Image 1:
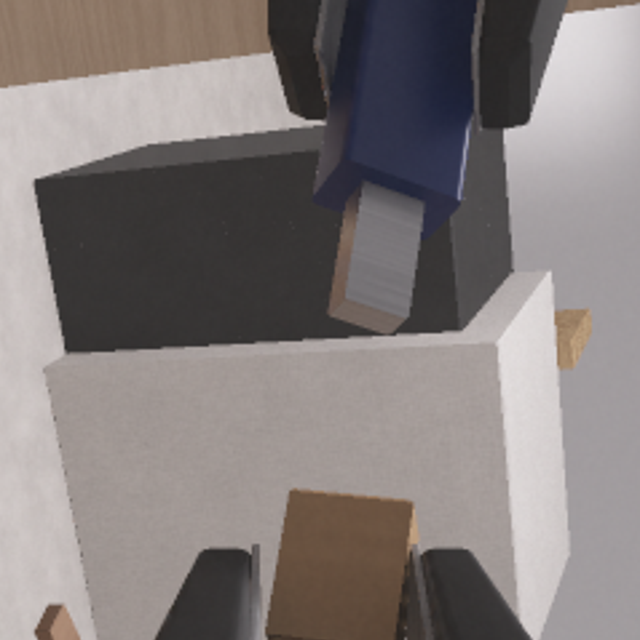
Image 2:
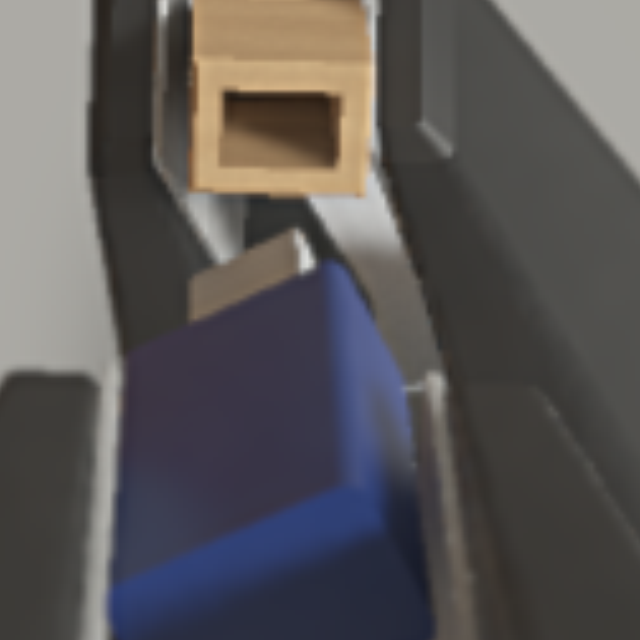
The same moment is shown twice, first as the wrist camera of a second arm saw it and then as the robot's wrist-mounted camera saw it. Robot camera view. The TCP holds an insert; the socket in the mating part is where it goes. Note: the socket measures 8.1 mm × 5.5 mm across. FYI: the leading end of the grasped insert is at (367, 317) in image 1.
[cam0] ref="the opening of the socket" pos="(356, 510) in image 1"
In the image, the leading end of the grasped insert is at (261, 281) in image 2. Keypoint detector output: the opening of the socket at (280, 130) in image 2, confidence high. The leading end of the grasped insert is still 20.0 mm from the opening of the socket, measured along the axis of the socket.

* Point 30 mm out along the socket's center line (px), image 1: (397, 246)
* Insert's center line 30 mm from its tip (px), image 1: (405, 75)
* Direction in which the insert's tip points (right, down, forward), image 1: [-0.15, 0.93, -0.33]
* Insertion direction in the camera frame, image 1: [-0.16, 0.93, -0.32]
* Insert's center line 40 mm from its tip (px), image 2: (268, 607)
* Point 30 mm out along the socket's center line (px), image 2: (292, 310)
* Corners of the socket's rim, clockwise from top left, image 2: (221, 89), (342, 93), (338, 171), (218, 167)
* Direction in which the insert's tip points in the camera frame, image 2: [0.05, -0.41, 0.91]
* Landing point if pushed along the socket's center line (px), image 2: (256, 165)
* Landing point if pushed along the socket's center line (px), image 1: (338, 499)

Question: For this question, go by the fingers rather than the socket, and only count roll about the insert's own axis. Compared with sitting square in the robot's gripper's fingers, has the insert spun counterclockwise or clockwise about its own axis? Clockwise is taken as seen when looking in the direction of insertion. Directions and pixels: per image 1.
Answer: Counterclockwise

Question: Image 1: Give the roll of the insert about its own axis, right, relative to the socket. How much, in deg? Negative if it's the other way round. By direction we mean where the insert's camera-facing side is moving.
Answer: 29

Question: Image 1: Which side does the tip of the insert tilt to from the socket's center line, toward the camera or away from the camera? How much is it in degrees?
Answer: Toward, 1°

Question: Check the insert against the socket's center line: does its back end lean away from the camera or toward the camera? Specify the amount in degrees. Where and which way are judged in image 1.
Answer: Away, 1°

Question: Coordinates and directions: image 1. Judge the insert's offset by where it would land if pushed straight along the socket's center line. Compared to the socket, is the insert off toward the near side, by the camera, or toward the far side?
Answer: Toward the near side, 2.3 mm.

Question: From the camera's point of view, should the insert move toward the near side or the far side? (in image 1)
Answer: Toward the far side.
